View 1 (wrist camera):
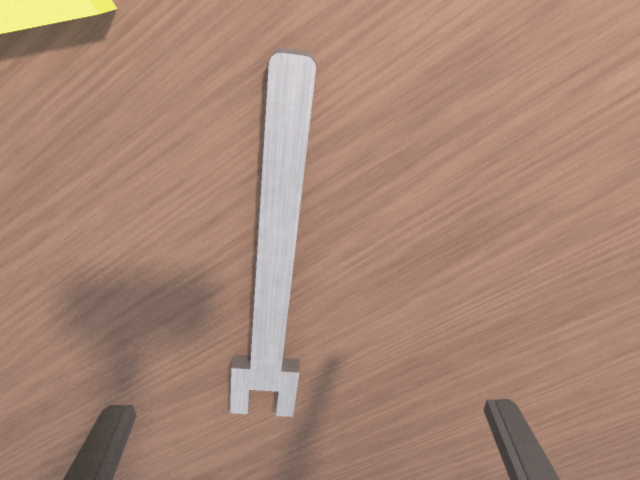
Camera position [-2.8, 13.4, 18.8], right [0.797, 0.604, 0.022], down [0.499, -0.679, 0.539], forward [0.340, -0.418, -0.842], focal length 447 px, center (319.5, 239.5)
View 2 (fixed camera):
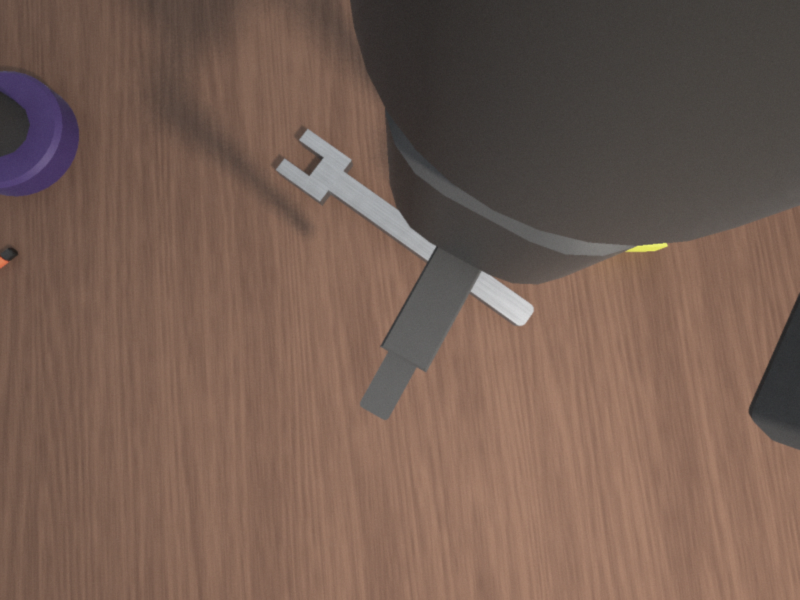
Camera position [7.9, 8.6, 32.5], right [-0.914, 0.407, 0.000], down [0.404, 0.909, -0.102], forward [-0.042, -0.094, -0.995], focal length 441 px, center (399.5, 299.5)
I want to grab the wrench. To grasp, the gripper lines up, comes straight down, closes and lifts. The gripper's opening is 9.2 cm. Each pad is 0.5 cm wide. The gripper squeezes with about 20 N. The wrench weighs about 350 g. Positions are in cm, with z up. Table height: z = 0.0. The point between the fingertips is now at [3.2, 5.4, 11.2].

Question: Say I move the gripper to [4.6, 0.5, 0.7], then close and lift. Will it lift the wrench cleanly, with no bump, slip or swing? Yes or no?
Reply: Yes

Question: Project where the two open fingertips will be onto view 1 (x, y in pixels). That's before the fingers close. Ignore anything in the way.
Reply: [185, 292] and [363, 291]

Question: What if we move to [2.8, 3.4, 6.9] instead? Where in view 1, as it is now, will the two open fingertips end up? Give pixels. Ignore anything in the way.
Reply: [139, 329] and [394, 326]

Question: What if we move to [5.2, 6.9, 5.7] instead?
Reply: [251, 277] and [500, 275]
